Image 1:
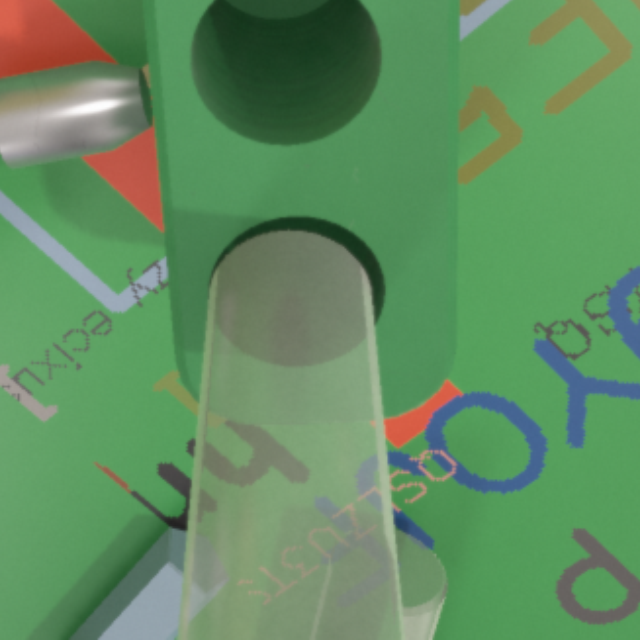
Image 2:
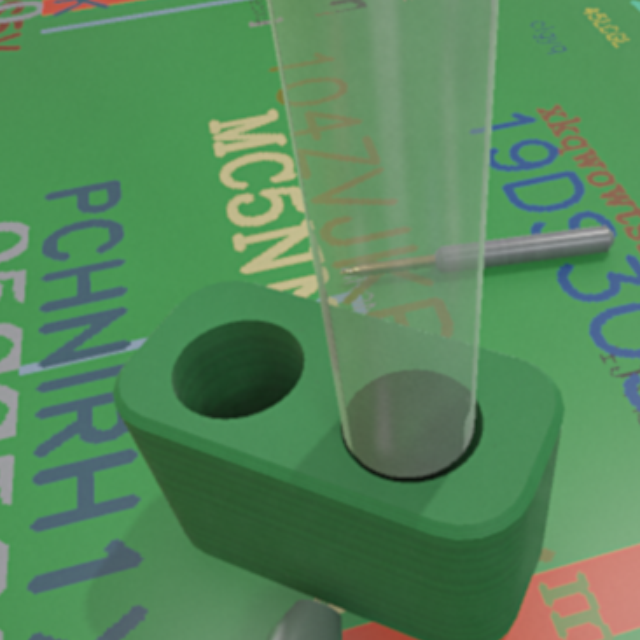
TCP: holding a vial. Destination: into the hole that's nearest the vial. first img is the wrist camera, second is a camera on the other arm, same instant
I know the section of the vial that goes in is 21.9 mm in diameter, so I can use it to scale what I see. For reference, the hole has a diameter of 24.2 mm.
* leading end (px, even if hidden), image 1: (290, 294)
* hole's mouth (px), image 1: (296, 293)
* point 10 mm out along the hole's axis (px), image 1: (299, 336)
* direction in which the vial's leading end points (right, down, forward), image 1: [0.04, -0.42, 0.91]
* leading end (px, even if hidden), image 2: (408, 424)
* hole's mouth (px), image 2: (412, 422)
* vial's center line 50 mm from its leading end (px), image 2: (394, 177)
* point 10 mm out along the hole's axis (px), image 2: (408, 384)
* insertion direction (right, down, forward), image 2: [0.04, 0.64, 0.77]
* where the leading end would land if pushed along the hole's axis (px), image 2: (408, 426)
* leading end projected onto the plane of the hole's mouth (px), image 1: (290, 292)

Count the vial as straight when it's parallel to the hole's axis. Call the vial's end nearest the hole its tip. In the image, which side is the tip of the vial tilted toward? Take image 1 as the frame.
Right

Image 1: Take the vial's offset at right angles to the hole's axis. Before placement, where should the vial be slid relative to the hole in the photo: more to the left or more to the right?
It should be slid more to the right.

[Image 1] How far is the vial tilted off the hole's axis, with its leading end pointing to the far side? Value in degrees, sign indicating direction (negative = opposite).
-2

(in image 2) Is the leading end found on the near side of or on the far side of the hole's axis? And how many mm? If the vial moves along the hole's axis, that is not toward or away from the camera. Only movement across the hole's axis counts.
near side, 1 mm
